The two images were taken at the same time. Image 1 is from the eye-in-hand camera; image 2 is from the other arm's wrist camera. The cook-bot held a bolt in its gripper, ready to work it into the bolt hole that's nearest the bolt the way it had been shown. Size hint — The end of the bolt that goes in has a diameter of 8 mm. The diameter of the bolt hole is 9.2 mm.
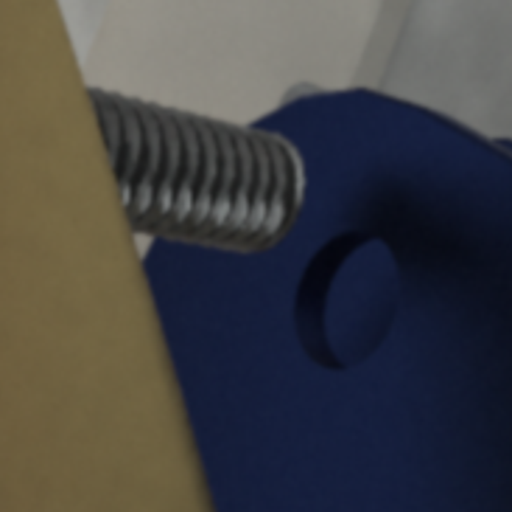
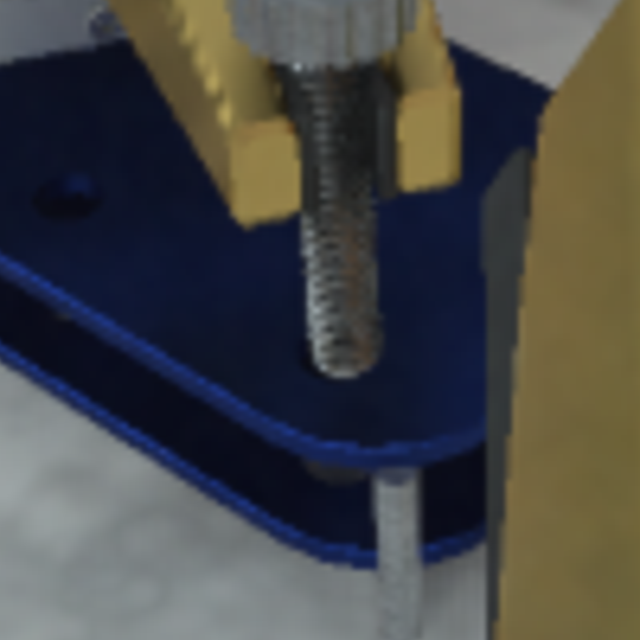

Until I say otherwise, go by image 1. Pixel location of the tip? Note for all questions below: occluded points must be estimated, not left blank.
(264, 194)

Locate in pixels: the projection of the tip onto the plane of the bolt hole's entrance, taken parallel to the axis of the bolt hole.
(325, 210)

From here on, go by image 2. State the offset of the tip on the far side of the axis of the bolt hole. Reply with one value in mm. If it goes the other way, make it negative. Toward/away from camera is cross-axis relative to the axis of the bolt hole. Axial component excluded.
-6.6

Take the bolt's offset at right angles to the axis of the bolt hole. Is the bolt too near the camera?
Yes

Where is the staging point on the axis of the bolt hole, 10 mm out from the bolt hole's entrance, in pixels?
(331, 288)

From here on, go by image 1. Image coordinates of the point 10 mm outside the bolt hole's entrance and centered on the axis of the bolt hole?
(237, 278)

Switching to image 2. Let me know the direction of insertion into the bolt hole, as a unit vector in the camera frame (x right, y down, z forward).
[0.01, 0.75, 0.67]

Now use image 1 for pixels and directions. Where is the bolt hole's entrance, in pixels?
(345, 300)

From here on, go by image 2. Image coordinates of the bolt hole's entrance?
(335, 352)

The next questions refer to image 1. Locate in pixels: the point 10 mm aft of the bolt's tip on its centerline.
(149, 169)

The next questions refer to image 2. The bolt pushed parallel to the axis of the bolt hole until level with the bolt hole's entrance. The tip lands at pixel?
(348, 392)

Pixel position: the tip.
(346, 354)

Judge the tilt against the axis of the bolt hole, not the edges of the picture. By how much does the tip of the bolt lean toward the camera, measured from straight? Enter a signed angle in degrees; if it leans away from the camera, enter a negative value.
3°

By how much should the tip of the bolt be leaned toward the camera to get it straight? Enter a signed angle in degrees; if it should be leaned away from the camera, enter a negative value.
-3°

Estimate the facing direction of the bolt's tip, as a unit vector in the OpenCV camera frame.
[0.02, 0.78, 0.63]

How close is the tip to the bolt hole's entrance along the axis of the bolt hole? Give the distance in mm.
5.9 mm
